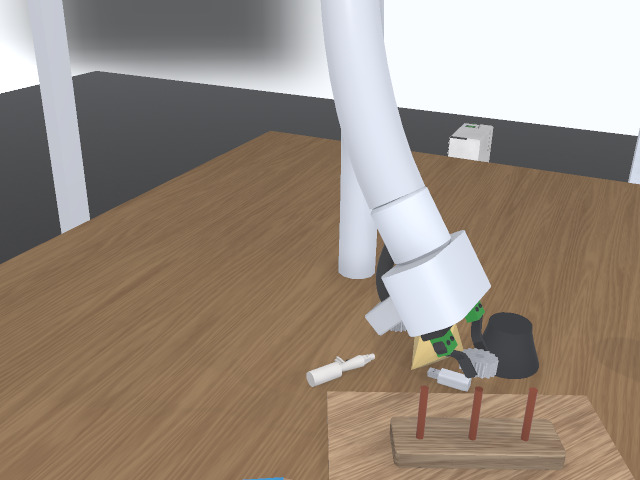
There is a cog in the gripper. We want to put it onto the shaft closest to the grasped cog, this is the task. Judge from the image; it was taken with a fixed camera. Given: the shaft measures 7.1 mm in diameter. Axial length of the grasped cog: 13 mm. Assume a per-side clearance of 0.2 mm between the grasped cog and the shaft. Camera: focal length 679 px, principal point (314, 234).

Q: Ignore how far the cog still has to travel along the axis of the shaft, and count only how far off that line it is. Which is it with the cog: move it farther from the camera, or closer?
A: Move it closer to the camera, 8 mm.
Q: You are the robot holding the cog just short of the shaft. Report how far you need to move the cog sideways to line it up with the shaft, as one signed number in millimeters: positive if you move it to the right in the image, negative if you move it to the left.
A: +4 mm
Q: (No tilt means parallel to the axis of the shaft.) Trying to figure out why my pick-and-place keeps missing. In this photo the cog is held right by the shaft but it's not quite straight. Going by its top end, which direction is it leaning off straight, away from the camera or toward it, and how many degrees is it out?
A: Away from the camera, 9°
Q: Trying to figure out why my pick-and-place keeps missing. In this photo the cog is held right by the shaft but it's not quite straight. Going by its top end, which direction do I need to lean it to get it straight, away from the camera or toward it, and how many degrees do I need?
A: Toward the camera, 9°
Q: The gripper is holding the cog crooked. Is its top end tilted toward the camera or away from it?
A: away
